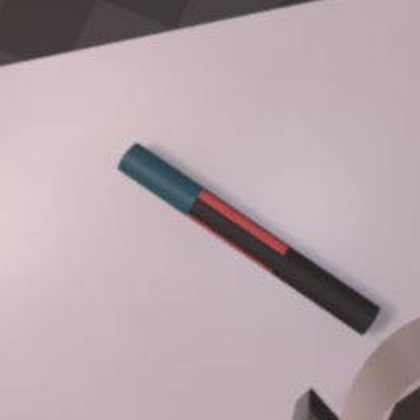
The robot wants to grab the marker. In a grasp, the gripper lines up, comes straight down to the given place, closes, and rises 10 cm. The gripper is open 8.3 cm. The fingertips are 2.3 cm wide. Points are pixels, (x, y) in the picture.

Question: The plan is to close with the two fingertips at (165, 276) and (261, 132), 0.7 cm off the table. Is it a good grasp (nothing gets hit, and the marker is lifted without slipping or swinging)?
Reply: Yes
